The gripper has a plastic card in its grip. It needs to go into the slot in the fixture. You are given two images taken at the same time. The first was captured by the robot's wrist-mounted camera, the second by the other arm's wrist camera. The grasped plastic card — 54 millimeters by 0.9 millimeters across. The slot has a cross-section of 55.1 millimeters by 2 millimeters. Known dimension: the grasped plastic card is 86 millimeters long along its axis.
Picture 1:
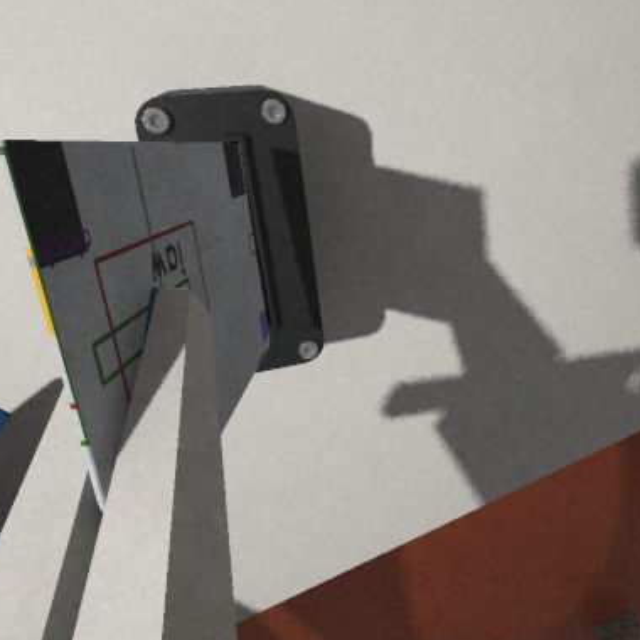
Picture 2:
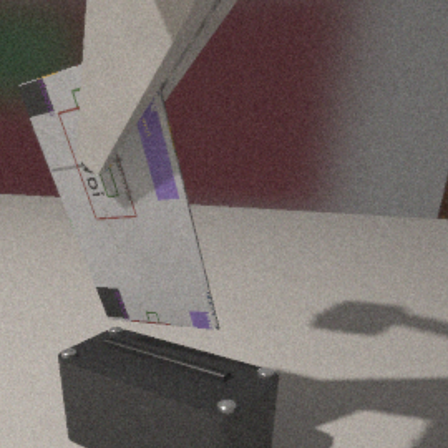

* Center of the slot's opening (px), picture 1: (253, 240)
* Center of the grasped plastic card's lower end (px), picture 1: (254, 249)
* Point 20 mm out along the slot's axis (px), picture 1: (256, 264)
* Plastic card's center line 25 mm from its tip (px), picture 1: (228, 271)
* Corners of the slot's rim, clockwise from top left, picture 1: (231, 143), (239, 142), (271, 324), (265, 325)
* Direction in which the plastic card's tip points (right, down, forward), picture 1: [-0.05, -0.29, 0.96]
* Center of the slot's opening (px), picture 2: (163, 354)
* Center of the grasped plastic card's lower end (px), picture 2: (159, 323)
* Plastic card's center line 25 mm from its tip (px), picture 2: (139, 263)
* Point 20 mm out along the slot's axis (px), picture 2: (162, 305)
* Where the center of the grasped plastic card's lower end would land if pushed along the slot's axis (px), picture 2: (160, 353)
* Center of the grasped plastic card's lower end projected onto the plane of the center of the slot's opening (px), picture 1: (252, 235)
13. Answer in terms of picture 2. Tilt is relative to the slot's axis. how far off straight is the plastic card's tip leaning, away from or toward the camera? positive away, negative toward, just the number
+6°
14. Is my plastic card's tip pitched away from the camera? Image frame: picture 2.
Yes.
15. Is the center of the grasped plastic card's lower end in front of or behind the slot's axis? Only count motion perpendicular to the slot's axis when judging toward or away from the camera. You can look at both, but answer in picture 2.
Behind
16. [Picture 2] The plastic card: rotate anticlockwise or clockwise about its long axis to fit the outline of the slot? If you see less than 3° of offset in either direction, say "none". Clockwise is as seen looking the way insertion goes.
none
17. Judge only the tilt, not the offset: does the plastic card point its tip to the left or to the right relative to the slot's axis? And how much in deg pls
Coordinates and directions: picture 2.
15° right
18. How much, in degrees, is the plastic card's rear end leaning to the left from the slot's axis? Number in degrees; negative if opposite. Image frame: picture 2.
15
